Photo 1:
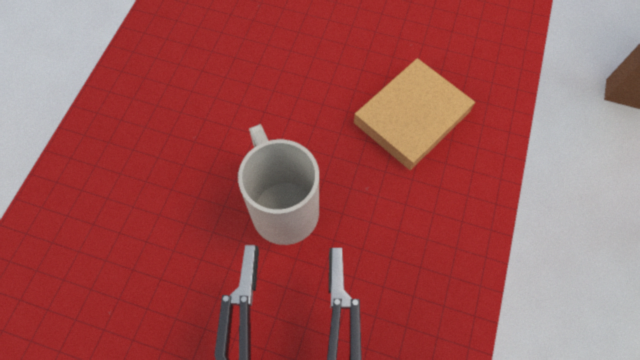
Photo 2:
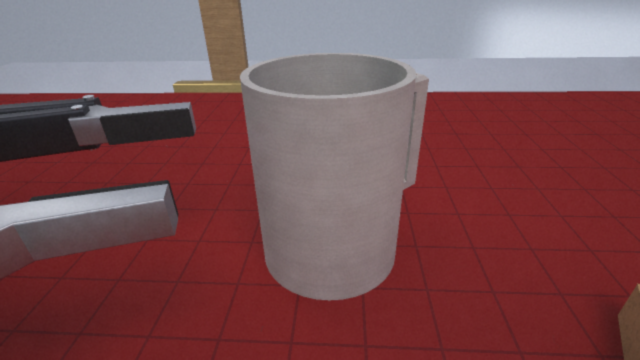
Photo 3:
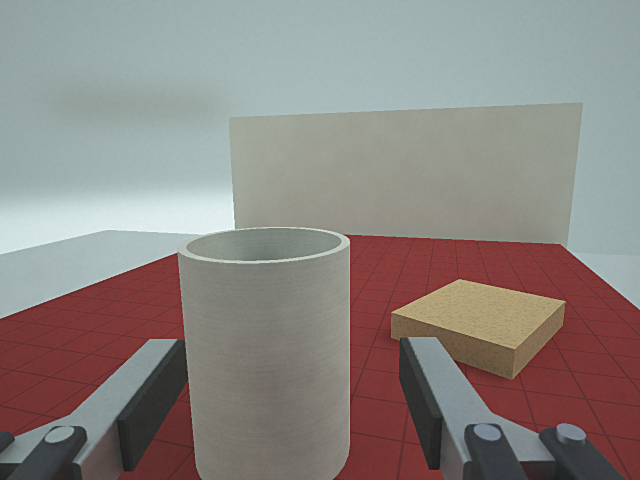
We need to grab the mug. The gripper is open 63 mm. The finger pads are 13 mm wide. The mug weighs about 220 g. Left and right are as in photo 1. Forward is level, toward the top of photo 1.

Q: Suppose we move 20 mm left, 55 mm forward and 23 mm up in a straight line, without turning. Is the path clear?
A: No.
